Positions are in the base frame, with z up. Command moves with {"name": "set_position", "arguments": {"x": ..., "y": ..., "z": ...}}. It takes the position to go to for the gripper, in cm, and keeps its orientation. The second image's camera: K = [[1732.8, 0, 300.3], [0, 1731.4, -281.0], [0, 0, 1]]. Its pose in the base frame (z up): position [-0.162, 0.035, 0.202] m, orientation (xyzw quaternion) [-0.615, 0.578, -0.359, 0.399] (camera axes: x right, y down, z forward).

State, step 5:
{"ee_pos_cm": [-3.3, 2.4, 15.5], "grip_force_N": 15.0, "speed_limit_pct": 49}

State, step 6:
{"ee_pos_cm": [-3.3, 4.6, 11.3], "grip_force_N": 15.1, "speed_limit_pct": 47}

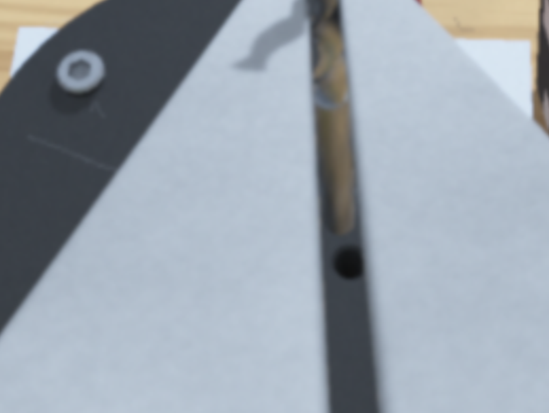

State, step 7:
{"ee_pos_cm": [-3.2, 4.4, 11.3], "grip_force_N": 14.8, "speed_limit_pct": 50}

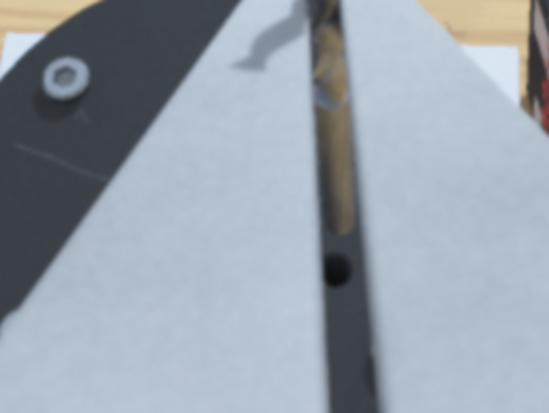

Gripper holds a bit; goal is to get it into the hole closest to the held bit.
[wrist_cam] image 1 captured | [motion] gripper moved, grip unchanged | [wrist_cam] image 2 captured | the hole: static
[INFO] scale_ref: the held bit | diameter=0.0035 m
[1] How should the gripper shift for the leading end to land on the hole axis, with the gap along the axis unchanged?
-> {"name": "set_position", "arguments": {"x": -2.9, "y": 4.5, "z": 11.4}}
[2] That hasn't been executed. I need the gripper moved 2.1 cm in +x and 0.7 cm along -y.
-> {"name": "set_position", "arguments": {"x": -1.1, "y": 3.7, "z": 11.3}}
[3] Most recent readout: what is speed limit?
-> 50%
